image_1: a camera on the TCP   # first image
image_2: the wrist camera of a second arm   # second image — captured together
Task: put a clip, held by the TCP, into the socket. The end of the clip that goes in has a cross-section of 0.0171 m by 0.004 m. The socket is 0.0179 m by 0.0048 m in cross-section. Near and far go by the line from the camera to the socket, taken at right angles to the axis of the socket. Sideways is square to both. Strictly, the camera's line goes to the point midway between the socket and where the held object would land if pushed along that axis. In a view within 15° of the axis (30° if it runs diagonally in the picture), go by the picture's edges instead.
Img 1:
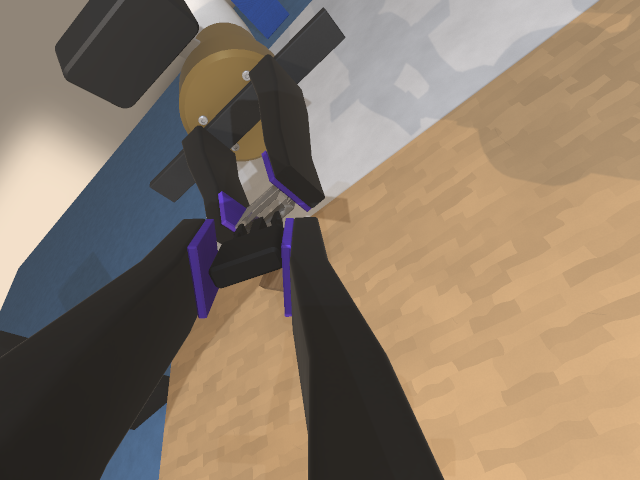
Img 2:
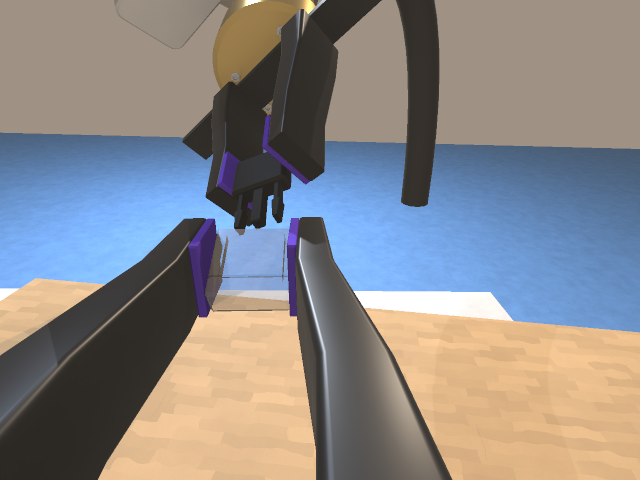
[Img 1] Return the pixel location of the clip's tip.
(260, 222)
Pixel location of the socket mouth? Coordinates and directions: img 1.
(263, 218)
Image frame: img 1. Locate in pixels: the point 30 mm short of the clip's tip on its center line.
(248, 260)
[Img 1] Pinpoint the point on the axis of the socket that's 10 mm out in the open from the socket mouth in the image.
(259, 228)
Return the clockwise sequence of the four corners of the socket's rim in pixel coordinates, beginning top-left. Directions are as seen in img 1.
(242, 228), (276, 198), (286, 207), (251, 237)
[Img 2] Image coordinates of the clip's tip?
(257, 224)
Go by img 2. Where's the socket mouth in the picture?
(256, 237)
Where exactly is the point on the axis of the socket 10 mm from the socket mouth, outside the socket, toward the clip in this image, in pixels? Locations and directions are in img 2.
(259, 215)
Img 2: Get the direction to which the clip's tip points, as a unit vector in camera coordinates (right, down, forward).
[0.04, 0.72, -0.69]
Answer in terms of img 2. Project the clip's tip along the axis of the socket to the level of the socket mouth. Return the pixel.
(256, 237)
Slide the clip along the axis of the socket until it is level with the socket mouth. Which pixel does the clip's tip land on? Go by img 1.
(263, 217)
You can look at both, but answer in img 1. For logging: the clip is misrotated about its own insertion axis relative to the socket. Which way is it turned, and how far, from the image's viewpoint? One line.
clockwise 21 degrees
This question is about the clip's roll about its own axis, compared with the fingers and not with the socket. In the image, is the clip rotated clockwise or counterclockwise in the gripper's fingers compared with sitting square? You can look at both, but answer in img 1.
counterclockwise
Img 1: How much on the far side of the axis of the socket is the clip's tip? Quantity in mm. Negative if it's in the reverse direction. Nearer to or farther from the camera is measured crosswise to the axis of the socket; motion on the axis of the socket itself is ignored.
-0.1
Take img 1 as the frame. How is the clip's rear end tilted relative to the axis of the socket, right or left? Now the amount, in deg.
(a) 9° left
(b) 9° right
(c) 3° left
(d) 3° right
d
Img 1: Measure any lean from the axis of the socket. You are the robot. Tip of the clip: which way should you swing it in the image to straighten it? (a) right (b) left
a
